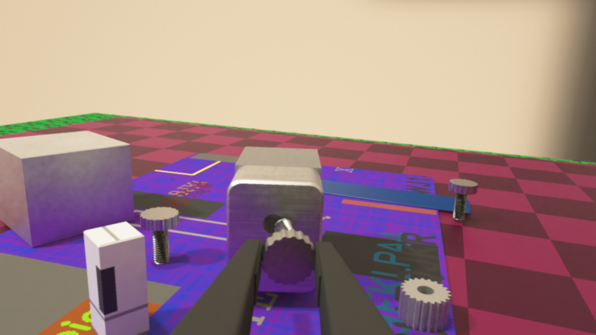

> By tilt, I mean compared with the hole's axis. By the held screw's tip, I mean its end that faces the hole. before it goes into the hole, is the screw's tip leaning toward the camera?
yes
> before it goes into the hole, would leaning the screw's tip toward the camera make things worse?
yes
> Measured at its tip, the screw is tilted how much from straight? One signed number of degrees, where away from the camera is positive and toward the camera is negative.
-3°
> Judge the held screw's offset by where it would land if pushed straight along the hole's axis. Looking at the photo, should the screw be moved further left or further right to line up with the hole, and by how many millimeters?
Further left, 4.3 mm
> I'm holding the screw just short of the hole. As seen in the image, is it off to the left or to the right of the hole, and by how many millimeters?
To the right, 4.3 mm
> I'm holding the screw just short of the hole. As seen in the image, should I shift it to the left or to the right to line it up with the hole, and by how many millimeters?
To the left, 4.3 mm
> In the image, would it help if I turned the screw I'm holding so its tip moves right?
Yes
